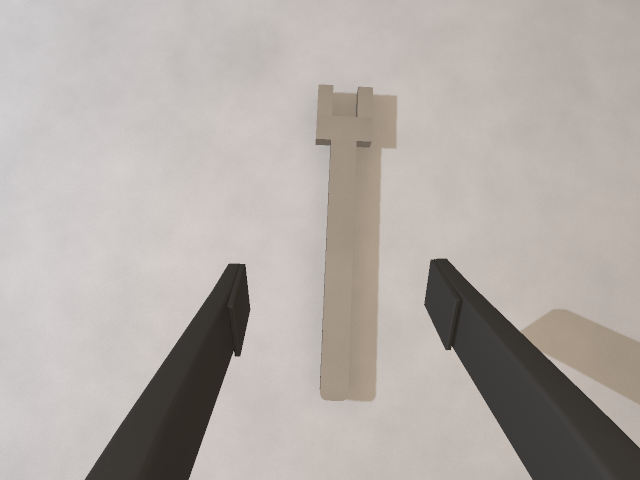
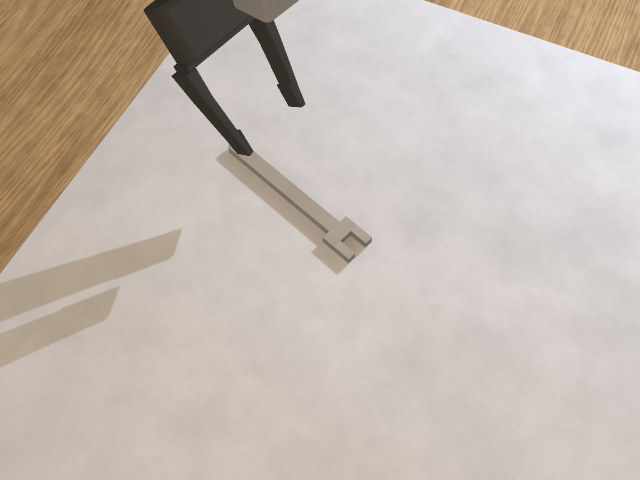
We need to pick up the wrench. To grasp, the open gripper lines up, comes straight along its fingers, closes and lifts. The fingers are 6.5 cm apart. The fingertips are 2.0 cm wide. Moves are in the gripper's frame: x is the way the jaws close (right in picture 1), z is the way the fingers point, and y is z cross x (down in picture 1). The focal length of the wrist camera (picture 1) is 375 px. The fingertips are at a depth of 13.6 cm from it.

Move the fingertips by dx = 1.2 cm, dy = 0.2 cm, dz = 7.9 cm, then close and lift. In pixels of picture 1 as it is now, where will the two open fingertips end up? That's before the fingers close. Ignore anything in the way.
(290, 210) and (406, 208)

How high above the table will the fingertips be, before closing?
1.2 cm

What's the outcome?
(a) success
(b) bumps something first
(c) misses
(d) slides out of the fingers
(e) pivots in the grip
a
